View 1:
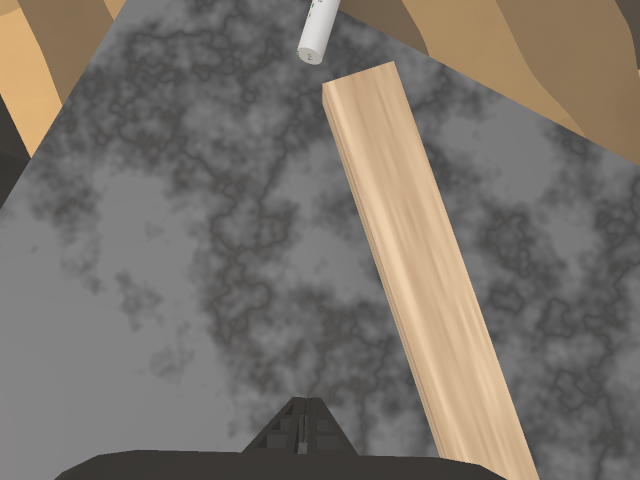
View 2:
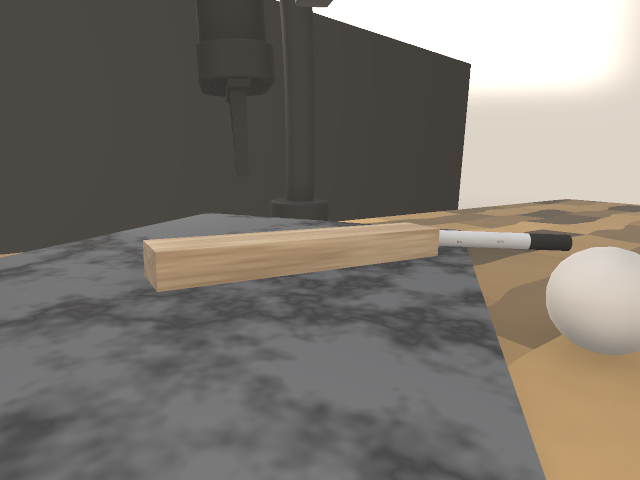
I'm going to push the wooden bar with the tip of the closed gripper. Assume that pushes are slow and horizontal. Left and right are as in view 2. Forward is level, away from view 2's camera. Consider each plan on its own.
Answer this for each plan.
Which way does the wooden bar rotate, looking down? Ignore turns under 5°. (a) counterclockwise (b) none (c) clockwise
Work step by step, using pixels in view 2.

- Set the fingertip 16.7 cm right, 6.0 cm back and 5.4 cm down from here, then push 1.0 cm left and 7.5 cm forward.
Center of mass: [311, 249]
Path: [446, 256] to [413, 238]
Looking along the push, its line passes 10.2 cm right of the center of mass.
Pushing on the right turns it counterclockwise.
Answer: a

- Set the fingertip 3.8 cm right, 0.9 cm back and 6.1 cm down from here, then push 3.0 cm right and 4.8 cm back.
Center of mass: [311, 249]
Path: [283, 247] to [317, 260]
The line of the push goes through the center of mass.
That leaves almost no lever to turn it.
Answer: b
